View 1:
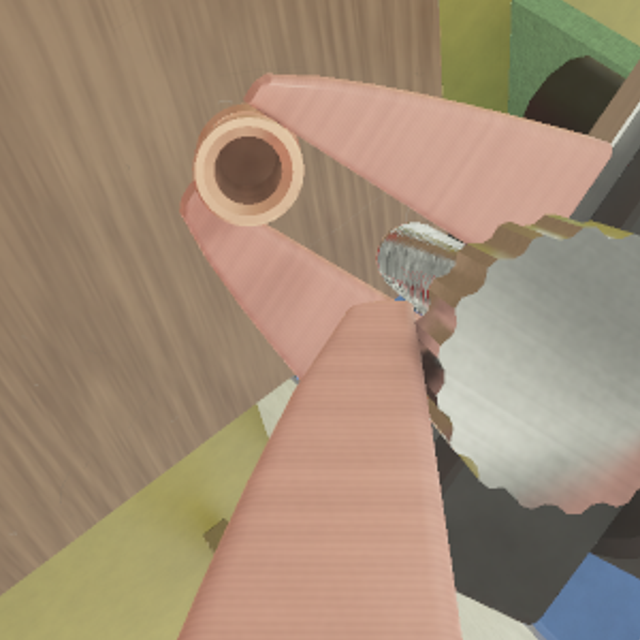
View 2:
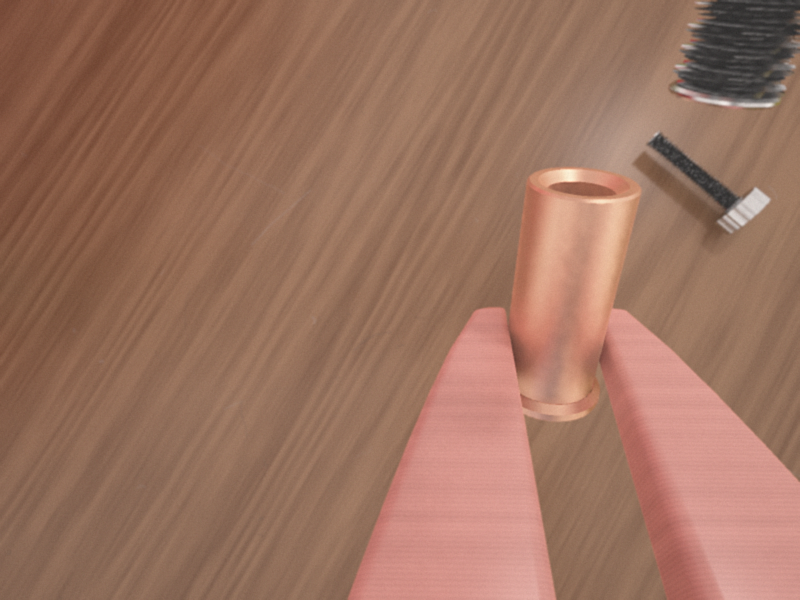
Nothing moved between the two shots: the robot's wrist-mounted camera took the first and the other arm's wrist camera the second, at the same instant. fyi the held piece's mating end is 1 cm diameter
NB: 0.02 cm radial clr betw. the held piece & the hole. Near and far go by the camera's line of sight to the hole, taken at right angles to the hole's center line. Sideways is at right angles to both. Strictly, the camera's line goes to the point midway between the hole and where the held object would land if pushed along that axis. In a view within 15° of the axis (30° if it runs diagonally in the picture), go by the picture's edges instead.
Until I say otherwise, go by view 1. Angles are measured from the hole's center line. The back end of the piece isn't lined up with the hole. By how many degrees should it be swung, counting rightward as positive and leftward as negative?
-4.3°
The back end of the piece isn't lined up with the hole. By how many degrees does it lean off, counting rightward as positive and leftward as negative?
+4.3°
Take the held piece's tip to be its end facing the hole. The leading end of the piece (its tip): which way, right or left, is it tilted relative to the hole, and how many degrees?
Left, 4.3°
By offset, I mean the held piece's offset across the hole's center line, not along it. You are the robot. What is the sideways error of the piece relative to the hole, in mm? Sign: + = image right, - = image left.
+22.4 mm
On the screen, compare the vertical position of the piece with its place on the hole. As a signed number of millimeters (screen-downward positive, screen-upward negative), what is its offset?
+10.7 mm
